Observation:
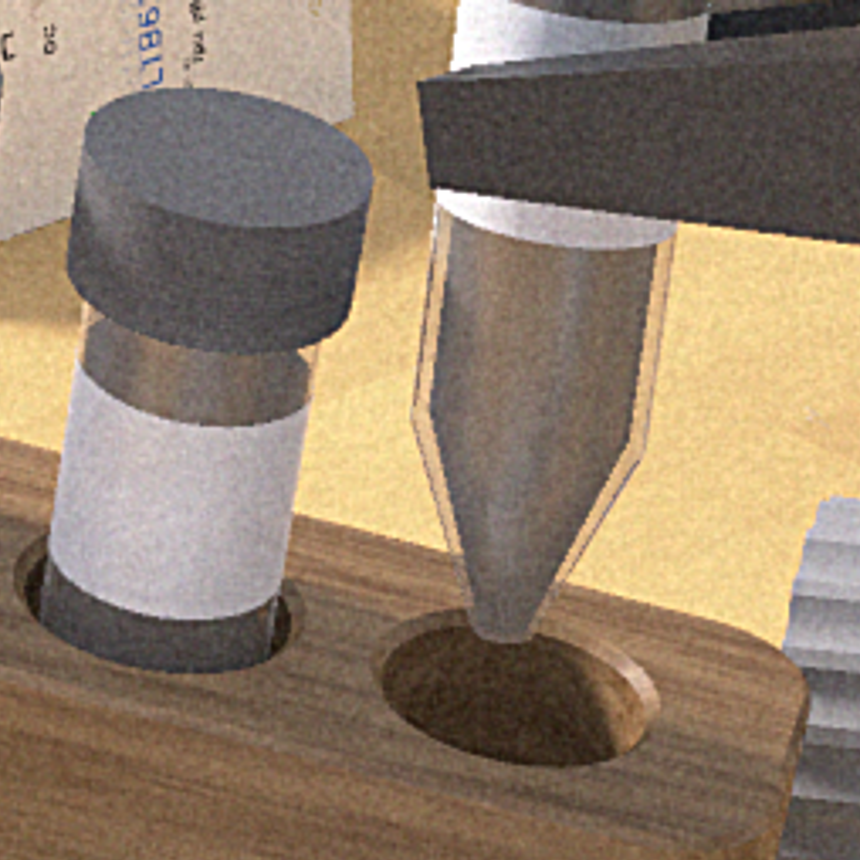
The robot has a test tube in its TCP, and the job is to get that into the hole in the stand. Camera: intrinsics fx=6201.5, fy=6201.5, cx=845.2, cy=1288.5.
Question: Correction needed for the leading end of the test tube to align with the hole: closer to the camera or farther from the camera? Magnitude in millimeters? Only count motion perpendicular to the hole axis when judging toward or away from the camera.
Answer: 3.9 mm farther
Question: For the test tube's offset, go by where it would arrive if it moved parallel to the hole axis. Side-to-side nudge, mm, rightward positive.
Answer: 2.0 mm
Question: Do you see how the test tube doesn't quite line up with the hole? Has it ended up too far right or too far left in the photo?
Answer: It's ended up too far left.
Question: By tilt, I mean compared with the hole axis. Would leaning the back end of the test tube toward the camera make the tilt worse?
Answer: No
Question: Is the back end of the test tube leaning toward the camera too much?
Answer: No
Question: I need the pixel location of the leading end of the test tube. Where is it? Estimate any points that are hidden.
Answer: [501, 632]
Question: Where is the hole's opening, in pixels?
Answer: [515, 686]
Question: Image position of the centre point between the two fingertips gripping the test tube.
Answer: [522, 97]
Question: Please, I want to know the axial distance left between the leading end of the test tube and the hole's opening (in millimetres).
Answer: 7.2
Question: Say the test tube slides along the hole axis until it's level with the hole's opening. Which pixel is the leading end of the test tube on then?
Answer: [487, 705]
